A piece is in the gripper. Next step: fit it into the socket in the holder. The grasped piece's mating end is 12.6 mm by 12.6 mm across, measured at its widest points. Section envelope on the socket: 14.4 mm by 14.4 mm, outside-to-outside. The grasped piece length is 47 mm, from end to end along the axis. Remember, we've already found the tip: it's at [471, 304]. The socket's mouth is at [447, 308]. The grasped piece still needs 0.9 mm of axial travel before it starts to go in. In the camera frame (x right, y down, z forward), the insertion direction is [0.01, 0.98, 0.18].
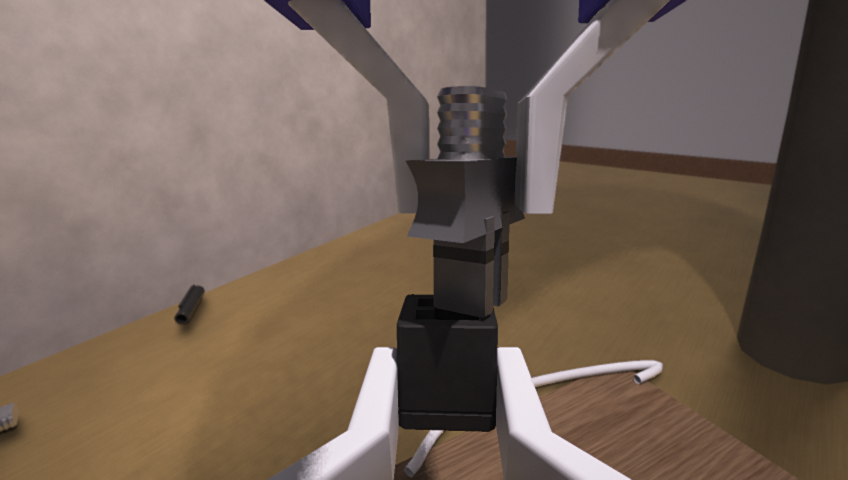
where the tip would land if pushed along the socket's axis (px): [471, 308]
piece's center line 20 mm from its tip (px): [472, 219]
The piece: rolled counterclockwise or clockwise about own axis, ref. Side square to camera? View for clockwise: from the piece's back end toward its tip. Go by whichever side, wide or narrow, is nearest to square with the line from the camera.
clockwise
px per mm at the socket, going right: 4.3
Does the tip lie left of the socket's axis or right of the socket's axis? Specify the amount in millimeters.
5 mm right
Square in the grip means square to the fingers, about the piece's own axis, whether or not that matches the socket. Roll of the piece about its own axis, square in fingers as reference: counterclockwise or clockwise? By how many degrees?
28° clockwise
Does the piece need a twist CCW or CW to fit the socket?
It needs a 28° twist CCW.
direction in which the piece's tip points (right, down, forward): [0.01, 0.98, 0.20]
